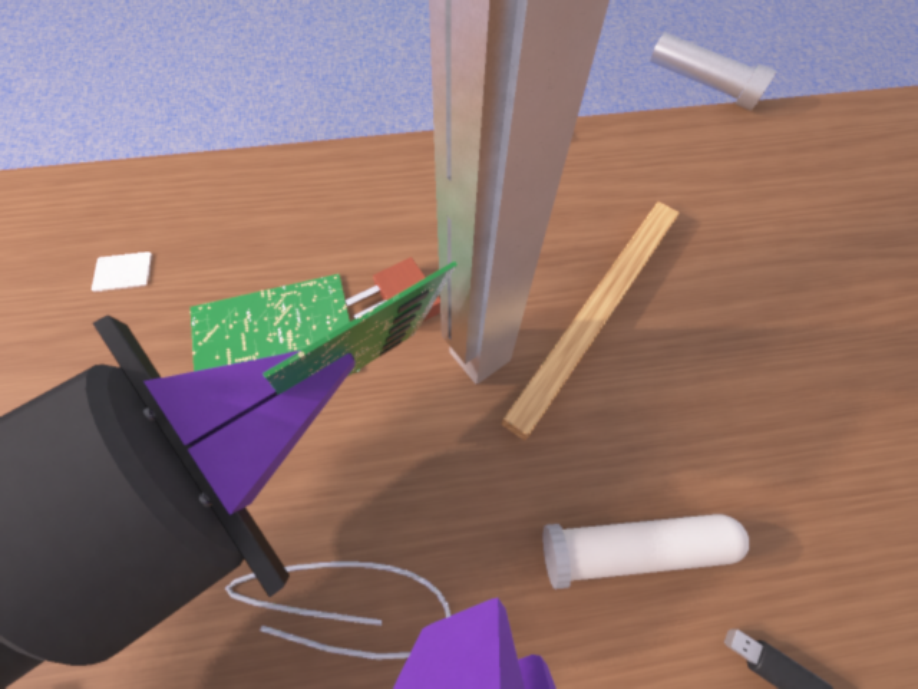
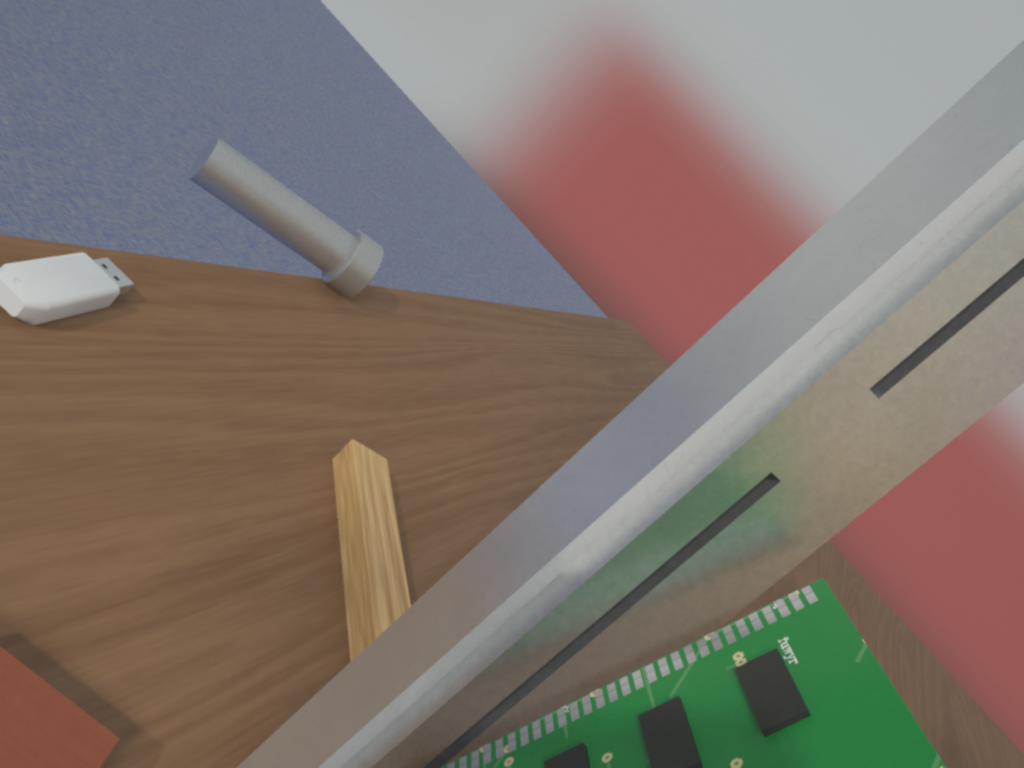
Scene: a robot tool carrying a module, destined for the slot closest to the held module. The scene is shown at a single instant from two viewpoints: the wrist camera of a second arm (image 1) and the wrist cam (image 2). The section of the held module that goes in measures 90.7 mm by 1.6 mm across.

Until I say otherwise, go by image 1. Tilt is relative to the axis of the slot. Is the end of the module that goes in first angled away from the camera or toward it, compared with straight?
away
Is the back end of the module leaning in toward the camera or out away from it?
toward
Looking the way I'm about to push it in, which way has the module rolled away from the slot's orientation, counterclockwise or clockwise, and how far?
Clockwise, 17°.
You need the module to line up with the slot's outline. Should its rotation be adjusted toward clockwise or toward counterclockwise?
It should be adjusted toward counterclockwise.
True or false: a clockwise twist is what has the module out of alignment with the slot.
True
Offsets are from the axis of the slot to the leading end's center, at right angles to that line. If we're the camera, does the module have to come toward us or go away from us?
toward us
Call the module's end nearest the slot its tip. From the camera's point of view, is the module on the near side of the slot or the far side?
The far side.
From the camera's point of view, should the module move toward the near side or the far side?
Toward the near side.
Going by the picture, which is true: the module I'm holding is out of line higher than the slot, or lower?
lower
